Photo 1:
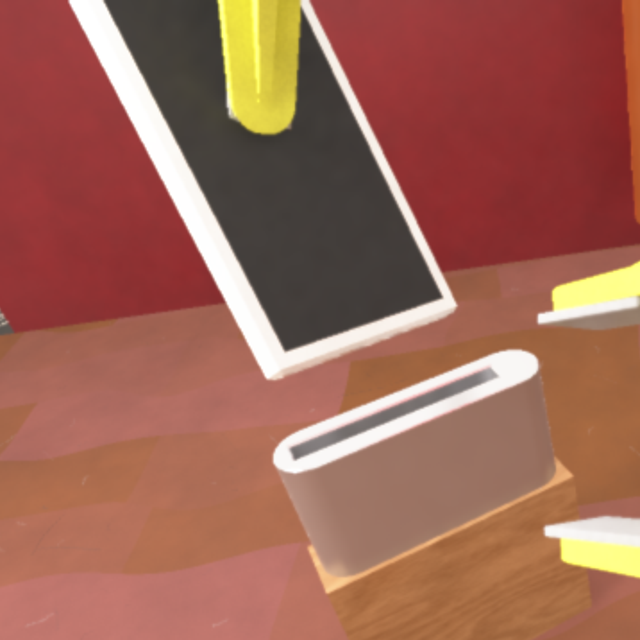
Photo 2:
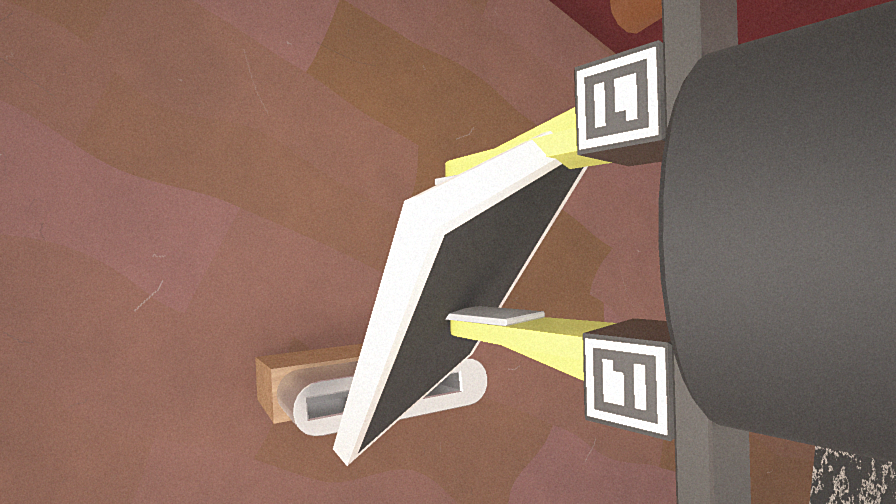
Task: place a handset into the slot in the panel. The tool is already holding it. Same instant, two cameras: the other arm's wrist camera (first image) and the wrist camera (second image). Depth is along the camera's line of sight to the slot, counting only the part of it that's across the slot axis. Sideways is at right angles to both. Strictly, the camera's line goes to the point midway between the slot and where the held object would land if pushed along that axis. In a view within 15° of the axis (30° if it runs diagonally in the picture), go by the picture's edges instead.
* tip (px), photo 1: (373, 342)
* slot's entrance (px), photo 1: (398, 409)
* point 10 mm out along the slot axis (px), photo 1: (390, 383)
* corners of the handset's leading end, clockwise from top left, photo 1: (275, 380), (283, 374), (453, 312), (444, 317)
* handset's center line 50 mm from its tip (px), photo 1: (294, 184)
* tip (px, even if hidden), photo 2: (409, 397)
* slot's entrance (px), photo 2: (390, 394)
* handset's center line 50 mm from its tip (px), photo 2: (445, 326)
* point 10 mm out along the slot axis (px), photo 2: (398, 397)
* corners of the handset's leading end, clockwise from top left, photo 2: (338, 450), (459, 346), (467, 354), (347, 461)
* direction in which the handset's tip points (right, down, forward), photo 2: [-0.27, 0.65, 0.71]
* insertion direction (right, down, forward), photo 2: [-0.46, 0.11, 0.88]
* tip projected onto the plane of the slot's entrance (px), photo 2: (388, 389)
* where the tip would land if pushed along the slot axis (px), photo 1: (394, 407)

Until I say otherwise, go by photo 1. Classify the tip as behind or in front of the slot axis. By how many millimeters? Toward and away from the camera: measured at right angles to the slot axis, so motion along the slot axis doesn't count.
behind, 2.1 mm

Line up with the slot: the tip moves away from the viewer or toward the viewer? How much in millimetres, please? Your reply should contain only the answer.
toward, 2.1 mm

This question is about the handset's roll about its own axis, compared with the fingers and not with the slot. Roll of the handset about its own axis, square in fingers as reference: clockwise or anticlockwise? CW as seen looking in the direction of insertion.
anticlockwise

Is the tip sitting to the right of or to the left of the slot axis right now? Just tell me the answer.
left

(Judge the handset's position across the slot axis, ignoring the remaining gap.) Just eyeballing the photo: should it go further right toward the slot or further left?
It should go further right.

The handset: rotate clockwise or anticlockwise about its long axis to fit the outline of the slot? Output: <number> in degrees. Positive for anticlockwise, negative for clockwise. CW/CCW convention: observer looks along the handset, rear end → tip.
-28.9

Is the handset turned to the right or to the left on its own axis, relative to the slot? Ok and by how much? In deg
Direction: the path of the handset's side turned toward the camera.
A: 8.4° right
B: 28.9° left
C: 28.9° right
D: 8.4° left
C

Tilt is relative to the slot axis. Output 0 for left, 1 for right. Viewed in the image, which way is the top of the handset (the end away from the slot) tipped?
0

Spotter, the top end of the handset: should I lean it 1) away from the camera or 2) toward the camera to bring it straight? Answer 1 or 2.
2

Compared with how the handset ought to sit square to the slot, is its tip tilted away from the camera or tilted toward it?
Toward it

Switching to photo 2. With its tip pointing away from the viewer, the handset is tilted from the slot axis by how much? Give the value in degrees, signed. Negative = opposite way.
21.8

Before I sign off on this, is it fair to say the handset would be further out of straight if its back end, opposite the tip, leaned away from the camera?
No
